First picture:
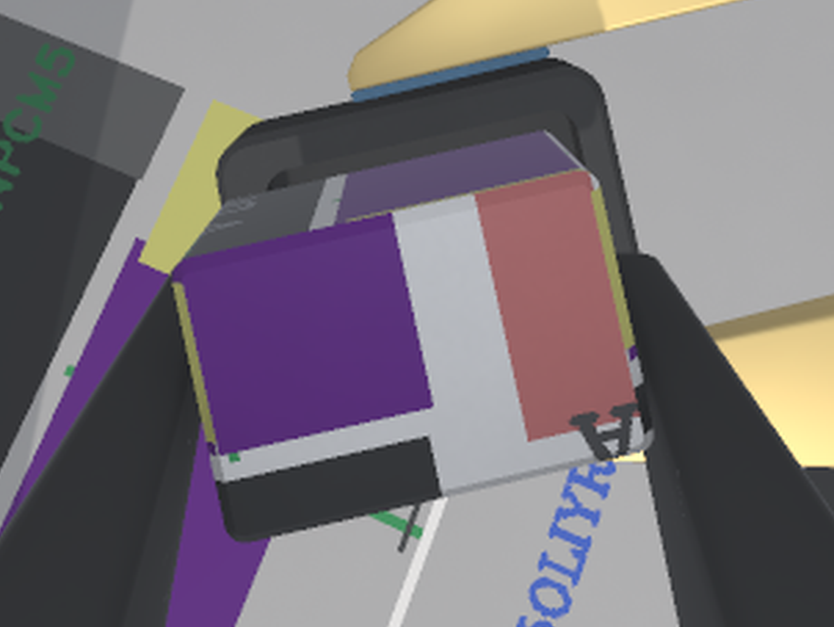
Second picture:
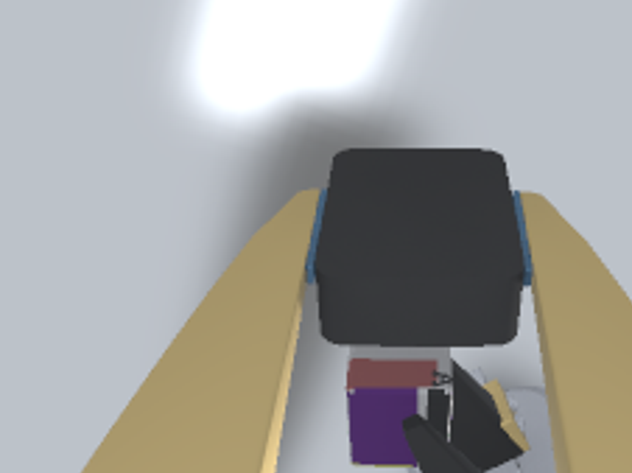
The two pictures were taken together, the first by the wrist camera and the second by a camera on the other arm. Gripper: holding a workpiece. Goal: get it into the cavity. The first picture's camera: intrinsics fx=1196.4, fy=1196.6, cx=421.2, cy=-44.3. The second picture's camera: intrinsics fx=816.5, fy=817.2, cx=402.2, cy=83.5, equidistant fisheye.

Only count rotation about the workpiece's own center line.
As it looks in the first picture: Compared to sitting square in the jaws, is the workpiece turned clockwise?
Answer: no
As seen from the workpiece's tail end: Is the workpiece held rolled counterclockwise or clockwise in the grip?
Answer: counterclockwise
